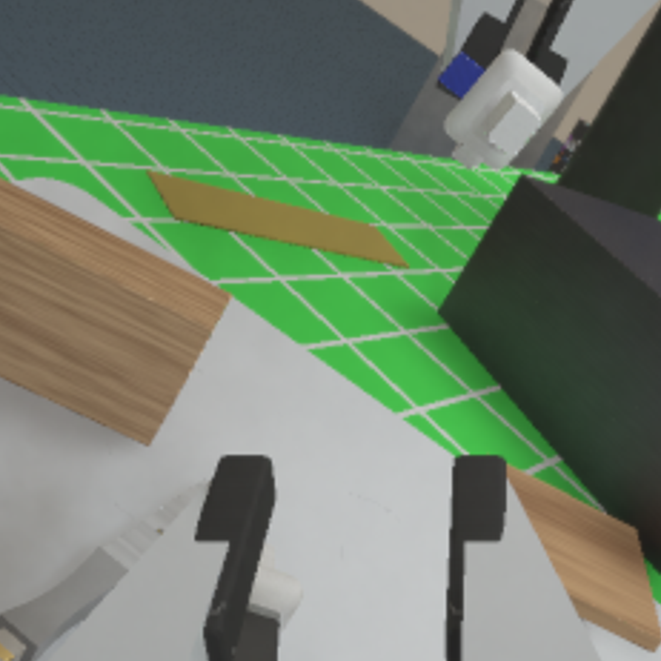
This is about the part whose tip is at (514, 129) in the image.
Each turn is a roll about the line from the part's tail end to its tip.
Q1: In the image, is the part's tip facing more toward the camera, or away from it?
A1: toward
